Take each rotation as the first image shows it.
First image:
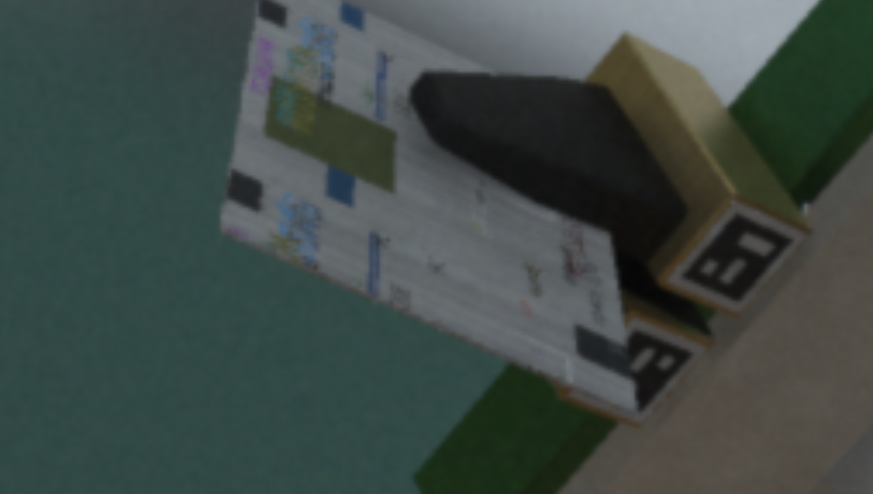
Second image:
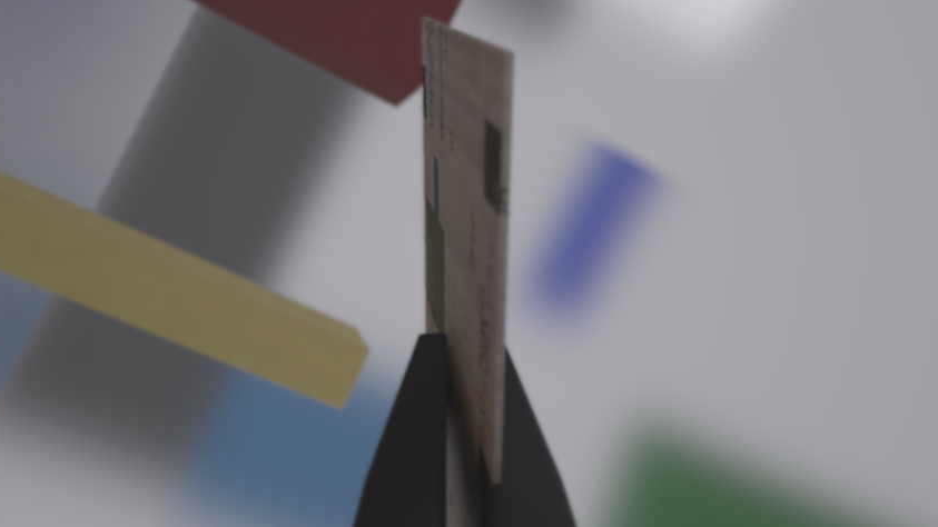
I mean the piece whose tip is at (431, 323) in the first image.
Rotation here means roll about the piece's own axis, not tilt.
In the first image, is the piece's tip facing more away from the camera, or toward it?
toward
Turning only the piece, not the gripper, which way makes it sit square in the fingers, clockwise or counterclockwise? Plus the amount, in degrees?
clockwise, 9.9°
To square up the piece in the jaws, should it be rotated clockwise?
yes
